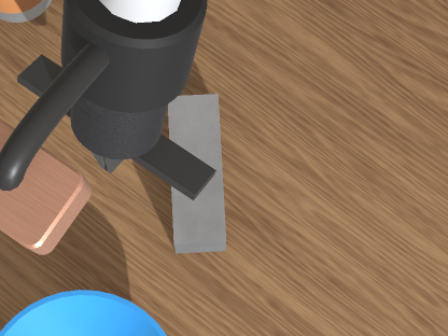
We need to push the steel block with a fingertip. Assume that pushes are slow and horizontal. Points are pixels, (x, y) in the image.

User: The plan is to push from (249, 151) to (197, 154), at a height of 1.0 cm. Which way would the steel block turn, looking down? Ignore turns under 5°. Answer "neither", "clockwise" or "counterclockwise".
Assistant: counterclockwise
